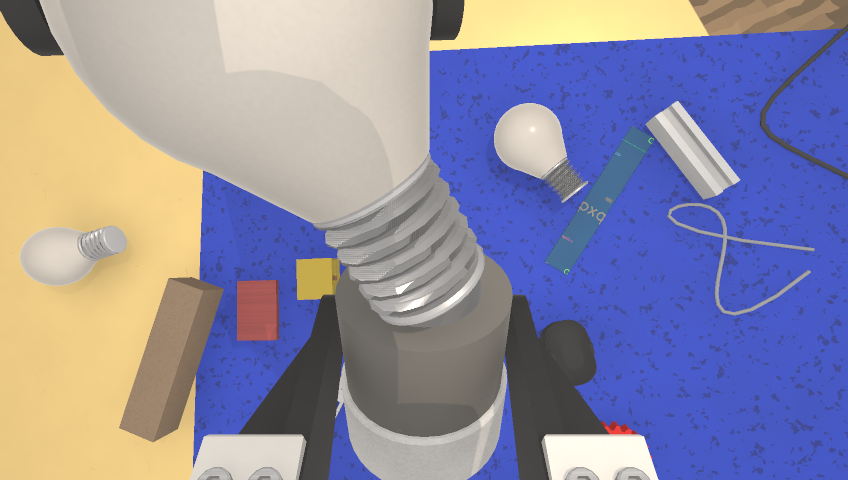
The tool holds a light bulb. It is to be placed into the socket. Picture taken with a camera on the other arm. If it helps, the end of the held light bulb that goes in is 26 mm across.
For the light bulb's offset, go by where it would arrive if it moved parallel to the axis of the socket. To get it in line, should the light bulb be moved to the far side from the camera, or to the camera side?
To the far side from the camera, 6.9 mm.

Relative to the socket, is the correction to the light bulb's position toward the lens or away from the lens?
Away from the lens

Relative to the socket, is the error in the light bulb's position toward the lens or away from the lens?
Toward the lens

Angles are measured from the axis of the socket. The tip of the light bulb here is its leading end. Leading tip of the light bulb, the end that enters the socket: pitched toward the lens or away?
Toward the lens

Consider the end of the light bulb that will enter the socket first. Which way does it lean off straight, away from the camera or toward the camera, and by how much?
Toward the camera, 2.8°

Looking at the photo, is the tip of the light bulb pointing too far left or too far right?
It's pointing too far right.

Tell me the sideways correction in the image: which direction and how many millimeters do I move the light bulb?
Left, 1.5 mm

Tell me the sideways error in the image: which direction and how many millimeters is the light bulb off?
Right, 1.5 mm
